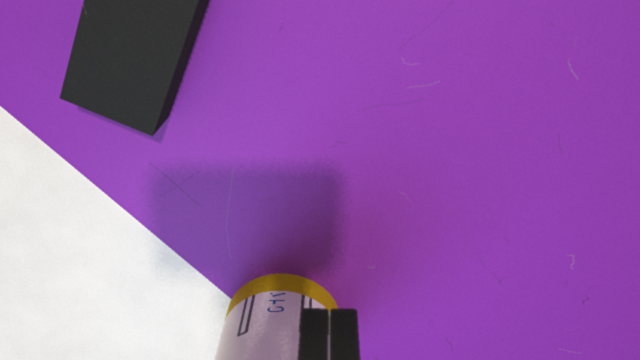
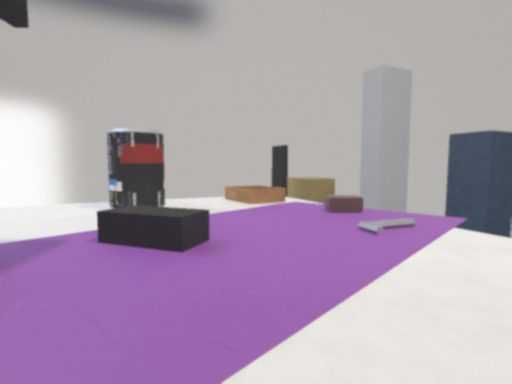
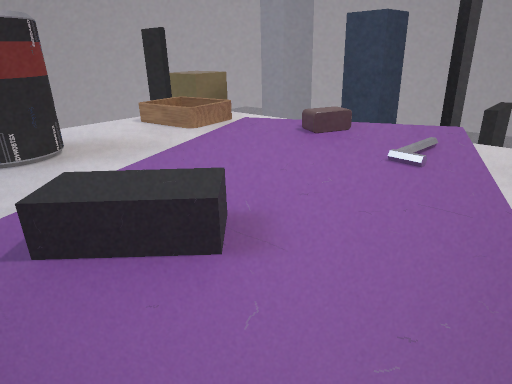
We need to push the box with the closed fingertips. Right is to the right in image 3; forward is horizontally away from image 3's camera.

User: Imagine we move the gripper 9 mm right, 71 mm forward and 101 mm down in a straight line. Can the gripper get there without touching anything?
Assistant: Yes.
